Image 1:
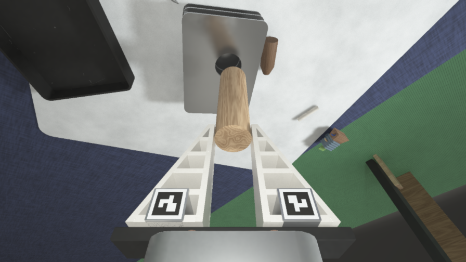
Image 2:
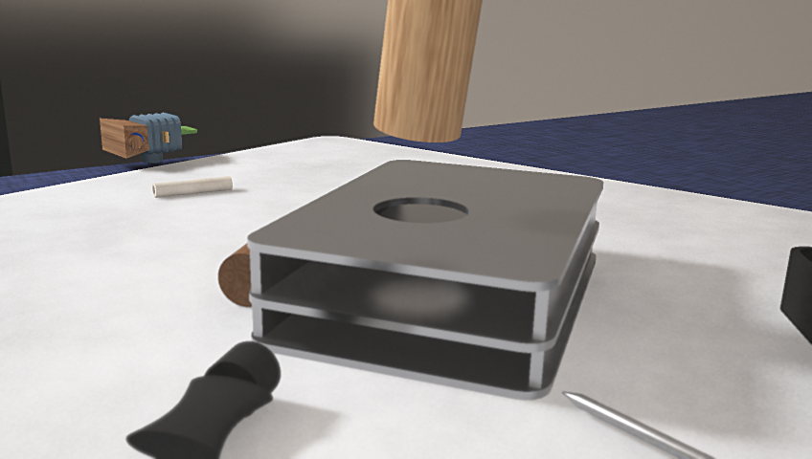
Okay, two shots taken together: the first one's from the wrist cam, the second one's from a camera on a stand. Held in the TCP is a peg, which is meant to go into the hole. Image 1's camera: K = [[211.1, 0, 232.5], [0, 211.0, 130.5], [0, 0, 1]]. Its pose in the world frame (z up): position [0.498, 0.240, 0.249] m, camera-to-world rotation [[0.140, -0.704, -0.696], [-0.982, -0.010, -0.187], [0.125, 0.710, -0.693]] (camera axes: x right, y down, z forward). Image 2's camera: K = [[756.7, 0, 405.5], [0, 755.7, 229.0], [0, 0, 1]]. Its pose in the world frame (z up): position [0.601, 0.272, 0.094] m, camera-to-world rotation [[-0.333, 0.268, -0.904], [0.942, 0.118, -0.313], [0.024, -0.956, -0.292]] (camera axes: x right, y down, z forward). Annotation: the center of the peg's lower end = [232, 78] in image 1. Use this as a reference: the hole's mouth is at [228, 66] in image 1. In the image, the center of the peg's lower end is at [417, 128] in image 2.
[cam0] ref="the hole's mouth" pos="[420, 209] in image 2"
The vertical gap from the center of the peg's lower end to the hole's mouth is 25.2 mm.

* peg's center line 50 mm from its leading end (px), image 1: [232, 105]
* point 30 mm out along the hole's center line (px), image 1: [231, 80]
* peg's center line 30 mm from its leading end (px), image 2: [431, 29]
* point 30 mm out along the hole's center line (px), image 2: [423, 113]
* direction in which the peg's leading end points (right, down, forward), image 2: [-0.13, 0.91, 0.39]
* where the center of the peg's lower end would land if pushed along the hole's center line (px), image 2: [415, 208]
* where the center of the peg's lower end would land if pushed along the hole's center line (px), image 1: [230, 66]

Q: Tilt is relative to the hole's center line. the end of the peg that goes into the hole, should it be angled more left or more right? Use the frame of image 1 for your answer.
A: left

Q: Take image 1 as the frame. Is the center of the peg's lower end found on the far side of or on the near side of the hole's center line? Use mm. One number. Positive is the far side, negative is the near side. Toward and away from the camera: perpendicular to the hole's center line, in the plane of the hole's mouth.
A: 1.2

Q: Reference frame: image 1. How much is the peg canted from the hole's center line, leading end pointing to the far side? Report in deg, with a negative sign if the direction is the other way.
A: 6

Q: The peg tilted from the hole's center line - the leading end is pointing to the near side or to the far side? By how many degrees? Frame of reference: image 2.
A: far side, 6 degrees

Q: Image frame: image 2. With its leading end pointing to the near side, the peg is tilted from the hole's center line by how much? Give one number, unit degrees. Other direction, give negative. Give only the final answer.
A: -6
